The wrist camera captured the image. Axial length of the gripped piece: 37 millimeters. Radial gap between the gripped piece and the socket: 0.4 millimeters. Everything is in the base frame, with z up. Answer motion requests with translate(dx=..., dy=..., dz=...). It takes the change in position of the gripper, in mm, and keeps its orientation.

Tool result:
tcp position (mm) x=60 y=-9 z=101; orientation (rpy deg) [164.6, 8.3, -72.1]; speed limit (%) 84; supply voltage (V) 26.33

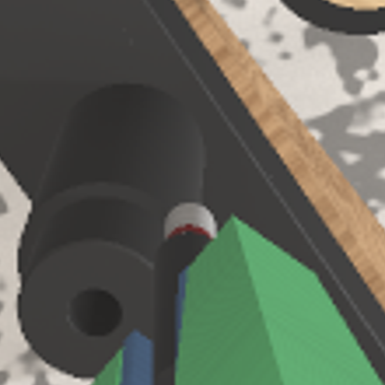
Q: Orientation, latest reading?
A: [164.6, 8.3, -72.1]

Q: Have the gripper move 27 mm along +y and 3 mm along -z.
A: translate(dx=0, dy=27, dz=-3)
